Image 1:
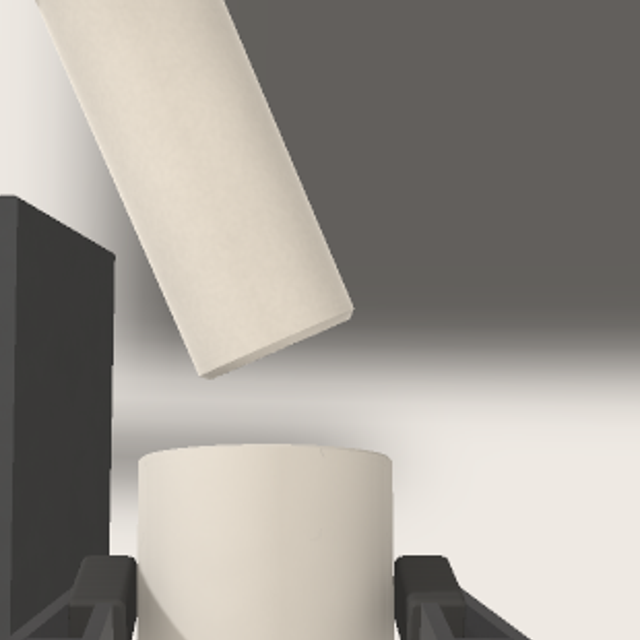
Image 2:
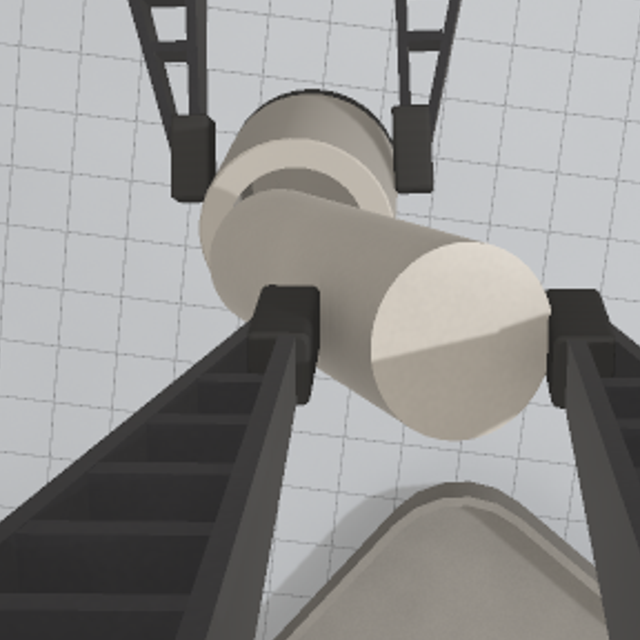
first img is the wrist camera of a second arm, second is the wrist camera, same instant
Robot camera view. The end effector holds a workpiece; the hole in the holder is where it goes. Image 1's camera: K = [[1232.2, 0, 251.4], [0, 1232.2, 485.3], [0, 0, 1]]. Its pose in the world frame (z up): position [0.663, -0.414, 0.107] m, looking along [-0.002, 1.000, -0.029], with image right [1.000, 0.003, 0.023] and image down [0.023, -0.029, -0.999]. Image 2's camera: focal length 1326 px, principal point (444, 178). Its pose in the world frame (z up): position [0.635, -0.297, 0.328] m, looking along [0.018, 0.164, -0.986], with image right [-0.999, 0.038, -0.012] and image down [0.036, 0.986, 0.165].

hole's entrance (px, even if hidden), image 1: (265, 460)
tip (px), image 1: (279, 349)
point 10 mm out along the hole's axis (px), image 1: (265, 385)
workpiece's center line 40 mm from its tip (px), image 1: (157, 65)
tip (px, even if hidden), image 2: (276, 257)
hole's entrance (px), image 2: (297, 233)
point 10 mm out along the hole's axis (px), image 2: (291, 253)
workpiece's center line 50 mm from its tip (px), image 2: (391, 309)
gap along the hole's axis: 15 mm
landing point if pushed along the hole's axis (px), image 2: (285, 228)
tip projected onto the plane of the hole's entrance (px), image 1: (279, 459)

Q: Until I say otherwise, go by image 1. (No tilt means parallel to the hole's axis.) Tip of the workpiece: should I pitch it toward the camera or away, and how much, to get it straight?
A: Toward, 11°

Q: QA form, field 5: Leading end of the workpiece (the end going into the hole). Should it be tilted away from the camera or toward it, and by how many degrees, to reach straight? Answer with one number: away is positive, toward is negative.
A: -11°

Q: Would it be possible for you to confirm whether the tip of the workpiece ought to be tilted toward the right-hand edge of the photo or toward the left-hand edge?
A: It ought to be tilted toward the left-hand edge.

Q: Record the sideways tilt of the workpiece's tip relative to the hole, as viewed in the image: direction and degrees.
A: Right, 23°

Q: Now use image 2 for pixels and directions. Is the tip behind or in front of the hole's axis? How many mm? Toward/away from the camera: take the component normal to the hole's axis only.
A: 0 mm

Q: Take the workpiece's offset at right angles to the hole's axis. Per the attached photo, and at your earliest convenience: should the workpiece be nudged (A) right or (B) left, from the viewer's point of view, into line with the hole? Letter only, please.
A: A
